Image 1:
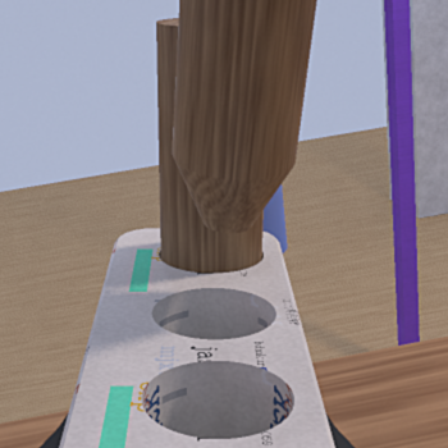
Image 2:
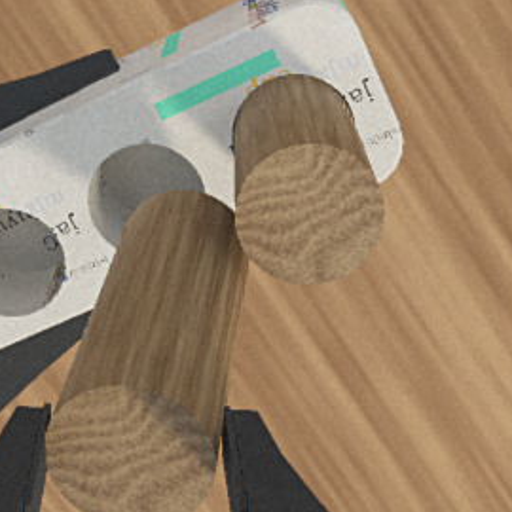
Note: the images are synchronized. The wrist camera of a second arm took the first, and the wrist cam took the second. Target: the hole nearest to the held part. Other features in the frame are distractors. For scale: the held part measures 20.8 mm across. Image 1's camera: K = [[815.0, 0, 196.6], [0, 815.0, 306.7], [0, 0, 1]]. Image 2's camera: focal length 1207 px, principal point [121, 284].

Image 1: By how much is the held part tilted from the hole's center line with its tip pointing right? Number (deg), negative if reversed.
-4
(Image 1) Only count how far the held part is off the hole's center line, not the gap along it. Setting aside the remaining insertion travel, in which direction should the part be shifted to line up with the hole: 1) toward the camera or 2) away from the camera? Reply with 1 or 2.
1
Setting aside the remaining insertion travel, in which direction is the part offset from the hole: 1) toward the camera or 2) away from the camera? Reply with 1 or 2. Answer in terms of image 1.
2
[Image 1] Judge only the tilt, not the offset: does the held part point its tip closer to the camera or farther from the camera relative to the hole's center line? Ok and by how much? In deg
7 degrees farther
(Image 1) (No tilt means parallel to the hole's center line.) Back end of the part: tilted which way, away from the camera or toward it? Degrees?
Toward the camera, 7°
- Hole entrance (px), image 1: [214, 312]
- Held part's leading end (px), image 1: [227, 222]
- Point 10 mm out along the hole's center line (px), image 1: [214, 257]
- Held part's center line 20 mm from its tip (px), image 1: [237, 111]
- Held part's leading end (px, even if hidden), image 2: [194, 216]
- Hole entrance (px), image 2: [146, 201]
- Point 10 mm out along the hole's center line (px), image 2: [142, 218]
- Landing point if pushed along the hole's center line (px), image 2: [196, 193]
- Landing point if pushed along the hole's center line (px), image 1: [226, 292]
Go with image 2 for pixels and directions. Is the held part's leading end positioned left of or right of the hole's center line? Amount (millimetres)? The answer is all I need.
8.6 mm right
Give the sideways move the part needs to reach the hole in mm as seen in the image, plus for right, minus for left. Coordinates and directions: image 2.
-8.6 mm
